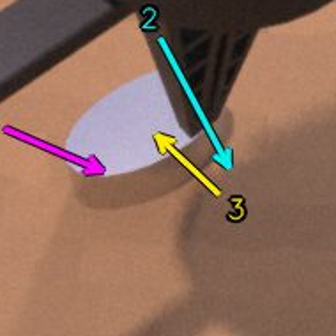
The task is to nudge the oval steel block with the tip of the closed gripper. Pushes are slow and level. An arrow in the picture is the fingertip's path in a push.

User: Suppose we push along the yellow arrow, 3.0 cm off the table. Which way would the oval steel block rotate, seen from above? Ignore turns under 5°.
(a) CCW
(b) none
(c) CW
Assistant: b
